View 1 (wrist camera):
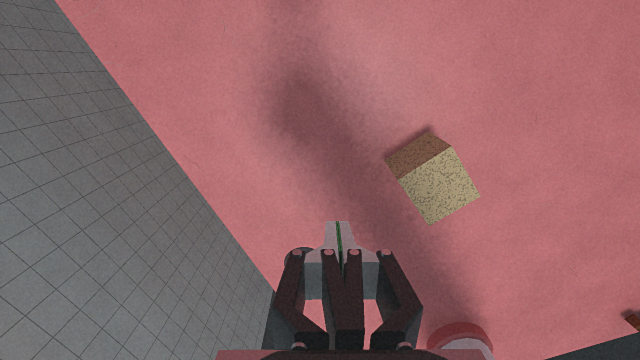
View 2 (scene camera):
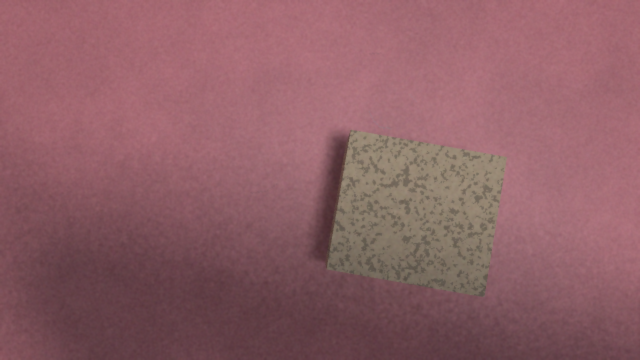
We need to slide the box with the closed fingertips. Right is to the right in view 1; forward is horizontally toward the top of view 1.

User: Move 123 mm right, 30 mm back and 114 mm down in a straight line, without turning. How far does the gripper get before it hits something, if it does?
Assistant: About 136 mm
